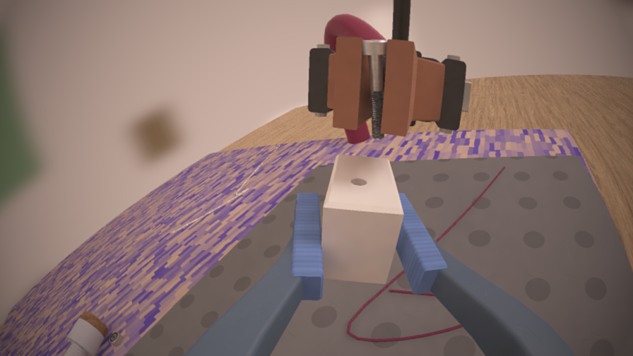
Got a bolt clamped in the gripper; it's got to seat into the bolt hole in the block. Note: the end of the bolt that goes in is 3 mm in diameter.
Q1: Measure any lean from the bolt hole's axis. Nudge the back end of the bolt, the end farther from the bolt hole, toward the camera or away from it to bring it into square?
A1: Away from it
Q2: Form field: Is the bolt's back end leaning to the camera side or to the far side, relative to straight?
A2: The back end leans 9° to the camera side.
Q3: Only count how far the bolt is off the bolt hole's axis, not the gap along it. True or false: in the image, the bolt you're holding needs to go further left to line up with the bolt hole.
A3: True
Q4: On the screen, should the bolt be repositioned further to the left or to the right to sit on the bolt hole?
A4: It should be repositioned further to the left.
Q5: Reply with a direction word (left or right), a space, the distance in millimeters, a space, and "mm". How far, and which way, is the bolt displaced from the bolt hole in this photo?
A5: right 3.4 mm
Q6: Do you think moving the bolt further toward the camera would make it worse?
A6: No
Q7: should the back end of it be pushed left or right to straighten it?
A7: right
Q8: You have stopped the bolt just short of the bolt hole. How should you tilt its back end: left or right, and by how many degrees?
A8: Right, 6°
